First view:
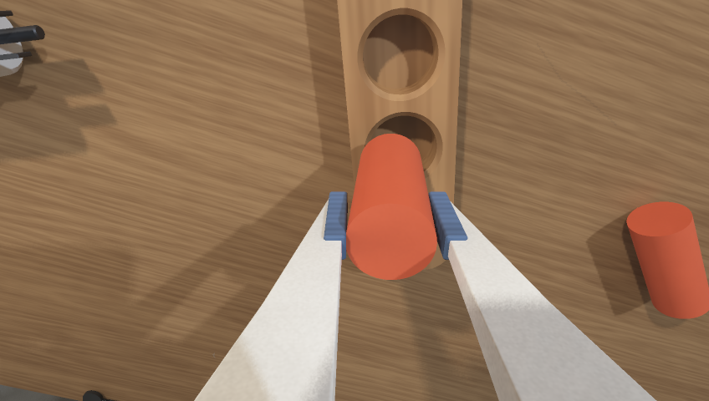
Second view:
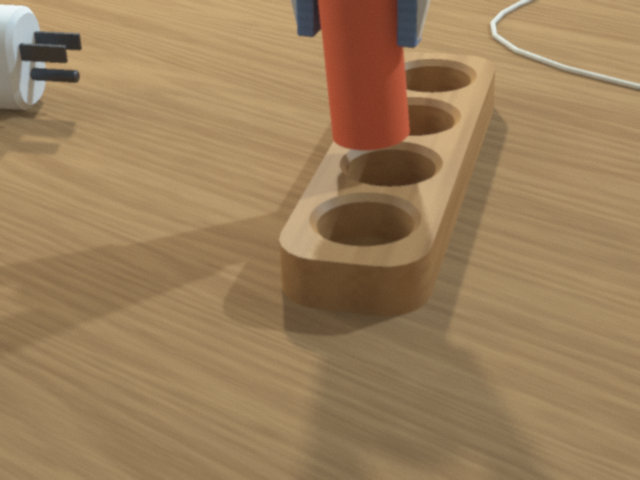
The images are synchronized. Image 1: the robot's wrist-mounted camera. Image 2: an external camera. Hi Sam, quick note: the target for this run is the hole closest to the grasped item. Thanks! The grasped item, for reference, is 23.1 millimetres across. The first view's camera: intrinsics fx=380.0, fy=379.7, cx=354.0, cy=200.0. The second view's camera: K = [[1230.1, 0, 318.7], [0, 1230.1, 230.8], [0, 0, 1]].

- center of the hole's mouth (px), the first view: (403, 150)
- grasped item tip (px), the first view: (390, 163)
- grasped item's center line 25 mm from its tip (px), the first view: (390, 192)
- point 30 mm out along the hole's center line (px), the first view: (412, 182)
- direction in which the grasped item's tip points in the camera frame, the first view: [0.08, -0.46, 0.88]
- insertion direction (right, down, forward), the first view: [0.02, -0.46, 0.89]
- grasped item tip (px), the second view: (370, 134)
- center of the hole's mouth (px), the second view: (391, 163)
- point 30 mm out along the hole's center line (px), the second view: (390, 70)
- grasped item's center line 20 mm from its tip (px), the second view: (365, 71)
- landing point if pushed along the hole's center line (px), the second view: (371, 162)
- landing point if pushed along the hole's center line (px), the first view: (388, 154)

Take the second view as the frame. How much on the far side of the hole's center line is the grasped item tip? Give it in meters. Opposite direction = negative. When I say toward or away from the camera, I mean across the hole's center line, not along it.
0.0003

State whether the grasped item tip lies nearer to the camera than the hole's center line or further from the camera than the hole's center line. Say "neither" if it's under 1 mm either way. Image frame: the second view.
neither

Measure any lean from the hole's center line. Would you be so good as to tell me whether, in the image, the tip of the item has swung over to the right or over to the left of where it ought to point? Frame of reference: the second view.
It has swung 4° over to the right.

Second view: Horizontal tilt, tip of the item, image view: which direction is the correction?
Left

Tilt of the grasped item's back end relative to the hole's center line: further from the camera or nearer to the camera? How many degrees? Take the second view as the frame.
1° further

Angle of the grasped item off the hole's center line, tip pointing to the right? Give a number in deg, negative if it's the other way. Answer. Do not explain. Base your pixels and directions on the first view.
4
